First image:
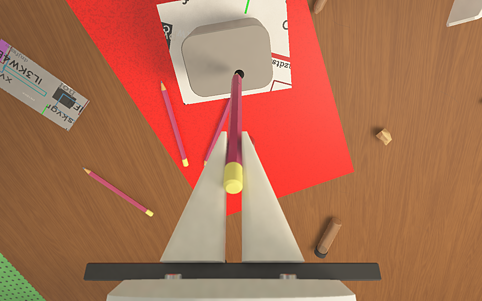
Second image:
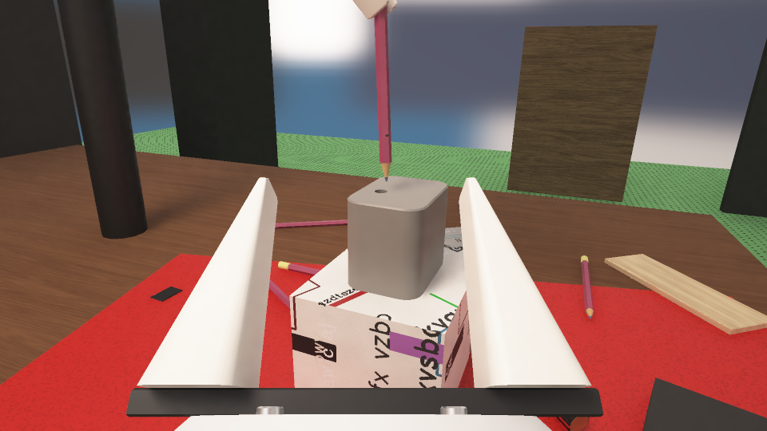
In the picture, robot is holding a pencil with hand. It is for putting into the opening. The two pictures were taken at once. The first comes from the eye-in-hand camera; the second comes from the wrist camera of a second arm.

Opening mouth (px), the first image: (239, 74)
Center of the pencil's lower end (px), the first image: (236, 73)
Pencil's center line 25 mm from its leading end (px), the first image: (236, 86)
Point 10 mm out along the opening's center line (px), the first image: (239, 78)
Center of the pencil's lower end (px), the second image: (386, 181)
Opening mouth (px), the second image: (380, 191)
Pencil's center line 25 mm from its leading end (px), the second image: (385, 139)
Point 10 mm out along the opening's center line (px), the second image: (381, 175)
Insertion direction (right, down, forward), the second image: [-0.01, 0.95, 0.32]
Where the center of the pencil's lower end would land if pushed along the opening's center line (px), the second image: (386, 191)
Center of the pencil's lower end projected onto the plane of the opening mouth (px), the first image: (236, 71)

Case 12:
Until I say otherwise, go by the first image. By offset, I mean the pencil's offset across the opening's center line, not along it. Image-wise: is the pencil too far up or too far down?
Too far up

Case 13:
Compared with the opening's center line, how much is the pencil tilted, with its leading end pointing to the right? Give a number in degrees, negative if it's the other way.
1

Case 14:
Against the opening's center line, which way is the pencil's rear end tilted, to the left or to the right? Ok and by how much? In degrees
1° left

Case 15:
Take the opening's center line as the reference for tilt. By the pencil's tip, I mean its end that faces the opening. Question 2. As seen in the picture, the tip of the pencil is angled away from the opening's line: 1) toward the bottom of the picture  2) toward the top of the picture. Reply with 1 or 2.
2

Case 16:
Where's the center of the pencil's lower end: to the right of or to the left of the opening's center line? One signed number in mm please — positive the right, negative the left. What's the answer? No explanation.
-1.8
